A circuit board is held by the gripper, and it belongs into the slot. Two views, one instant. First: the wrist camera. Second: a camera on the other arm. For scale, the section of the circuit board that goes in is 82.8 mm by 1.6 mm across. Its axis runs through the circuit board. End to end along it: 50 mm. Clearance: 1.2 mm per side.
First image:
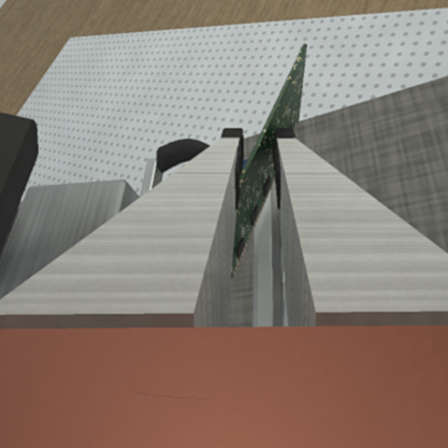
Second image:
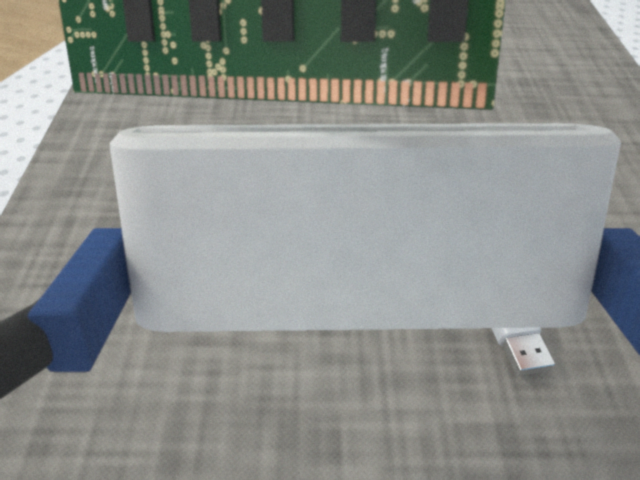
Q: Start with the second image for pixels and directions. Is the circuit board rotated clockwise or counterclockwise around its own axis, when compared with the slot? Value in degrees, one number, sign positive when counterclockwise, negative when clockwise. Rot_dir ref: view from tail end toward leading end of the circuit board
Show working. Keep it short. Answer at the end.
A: Across its leading end, its midline runs from (83, 92) to (480, 109)
Matched to the slot, that would run from (37, 101) to (471, 98)
So it's rolled about 21° clockwise
Final answer: -21
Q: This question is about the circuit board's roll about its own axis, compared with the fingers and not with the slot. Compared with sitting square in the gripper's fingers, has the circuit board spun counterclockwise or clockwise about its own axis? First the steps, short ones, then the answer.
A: Across its leading end, its midline runs from (83, 92) to (480, 109)
Square in the fingers, that would run from (37, 101) to (471, 98)
So it's rolled about 21° clockwise
Final answer: Clockwise
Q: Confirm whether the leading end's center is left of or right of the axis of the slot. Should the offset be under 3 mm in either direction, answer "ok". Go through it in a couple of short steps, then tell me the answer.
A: Leading end at (256, 99), slot at (360, 129)
Gap along the axis ≈ 5.9 mm
Pushed straight in, it lands at (257, 132)
Its miss has a component of 102.3 px left
Scale that way ≈ 5.28 px/mm
Offset = 102.3 / 5.28 = 19.4 mm
Final answer: Left
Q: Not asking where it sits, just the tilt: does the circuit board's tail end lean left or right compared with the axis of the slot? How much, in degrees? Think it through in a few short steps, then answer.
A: Leading end at (256, 99)
10 mm back along its center line: (253, 41)
If it were straight, that would be at (253, 41)
The difference has a component of 0.0 px right
At about 5.71 px/mm, that's 0.0 / 5.71 = 0.0 mm
Its tail end leans asin(0.0 / 10) = 0° that way
Final answer: 0°
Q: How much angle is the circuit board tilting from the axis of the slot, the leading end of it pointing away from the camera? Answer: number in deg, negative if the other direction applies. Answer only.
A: 0
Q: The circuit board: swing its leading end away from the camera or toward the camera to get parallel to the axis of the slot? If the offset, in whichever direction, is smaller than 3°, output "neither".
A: neither
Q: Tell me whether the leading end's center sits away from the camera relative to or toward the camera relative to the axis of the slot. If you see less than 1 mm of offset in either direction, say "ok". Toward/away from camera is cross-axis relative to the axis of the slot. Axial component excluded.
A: Toward
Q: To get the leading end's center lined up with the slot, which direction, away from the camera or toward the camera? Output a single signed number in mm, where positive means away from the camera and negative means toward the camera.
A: +3.2
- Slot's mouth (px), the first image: (276, 237)
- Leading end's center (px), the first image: (268, 190)
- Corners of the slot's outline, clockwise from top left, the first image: (270, 154), (278, 154), (284, 347), (273, 347)
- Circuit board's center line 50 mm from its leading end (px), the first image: (269, 119)
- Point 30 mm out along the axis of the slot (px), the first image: (278, 204)
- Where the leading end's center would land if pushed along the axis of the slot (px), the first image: (268, 197)
